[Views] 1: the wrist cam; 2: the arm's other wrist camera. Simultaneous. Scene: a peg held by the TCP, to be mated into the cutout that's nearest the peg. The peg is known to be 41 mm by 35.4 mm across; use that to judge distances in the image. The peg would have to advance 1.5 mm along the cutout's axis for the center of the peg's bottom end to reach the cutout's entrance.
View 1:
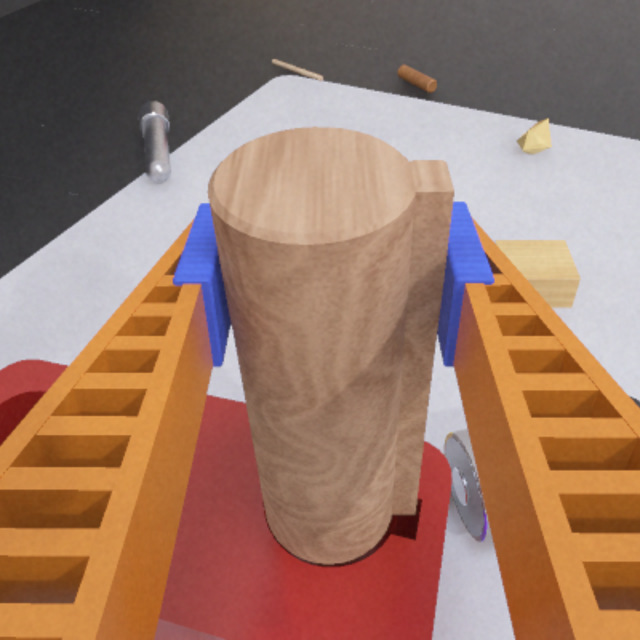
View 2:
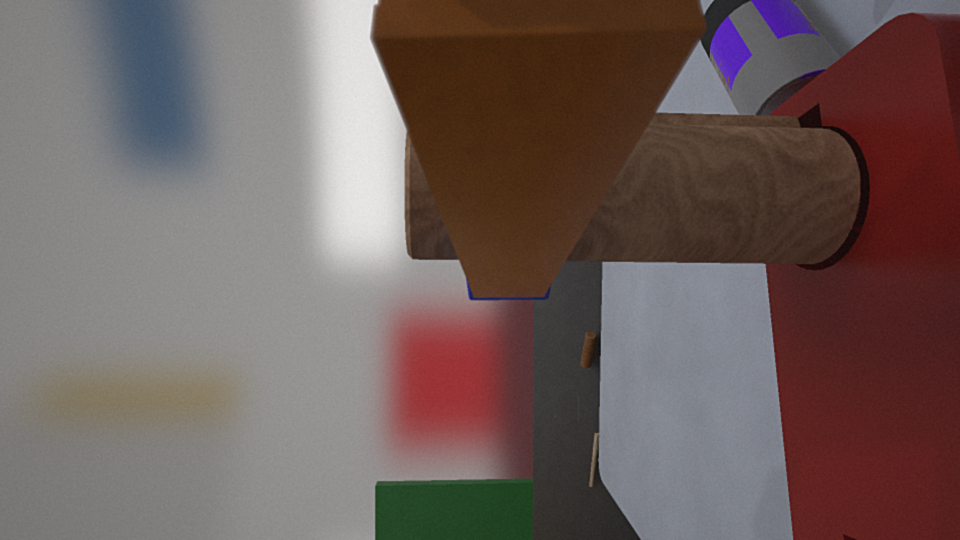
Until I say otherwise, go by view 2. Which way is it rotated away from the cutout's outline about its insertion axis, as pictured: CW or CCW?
CCW

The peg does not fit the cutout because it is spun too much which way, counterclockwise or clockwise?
counterclockwise

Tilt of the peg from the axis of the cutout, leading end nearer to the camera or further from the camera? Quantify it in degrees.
0°

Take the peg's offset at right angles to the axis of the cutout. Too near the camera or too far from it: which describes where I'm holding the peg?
Too near the camera.

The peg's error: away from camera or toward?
Toward the camera.

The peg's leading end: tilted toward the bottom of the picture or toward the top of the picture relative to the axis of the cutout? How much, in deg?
0°
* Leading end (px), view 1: (328, 501)
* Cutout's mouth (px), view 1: (331, 498)
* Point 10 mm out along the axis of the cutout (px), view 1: (330, 479)
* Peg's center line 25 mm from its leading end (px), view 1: (326, 450)
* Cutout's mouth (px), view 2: (814, 199)
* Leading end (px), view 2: (814, 197)
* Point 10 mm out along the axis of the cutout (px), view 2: (778, 198)
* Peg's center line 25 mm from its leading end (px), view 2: (722, 195)
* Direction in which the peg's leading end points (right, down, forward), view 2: [1.00, 0.01, 0.06]
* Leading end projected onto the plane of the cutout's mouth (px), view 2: (819, 197)
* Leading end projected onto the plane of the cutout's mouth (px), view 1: (328, 504)
